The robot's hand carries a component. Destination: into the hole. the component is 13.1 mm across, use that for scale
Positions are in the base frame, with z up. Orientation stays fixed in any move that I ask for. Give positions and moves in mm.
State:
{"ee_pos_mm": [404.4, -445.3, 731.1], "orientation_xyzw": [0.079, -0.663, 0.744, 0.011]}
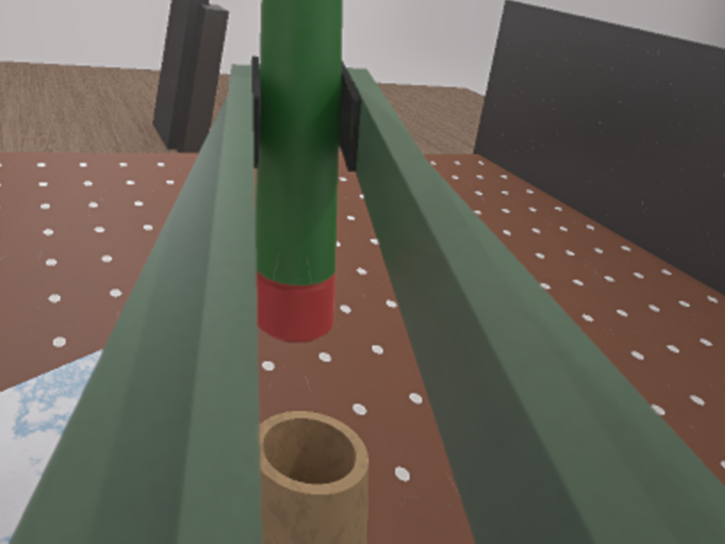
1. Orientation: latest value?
[0.079, -0.663, 0.744, 0.011]
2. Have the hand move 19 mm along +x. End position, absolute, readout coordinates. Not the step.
[423.4, -445.3, 731.1]
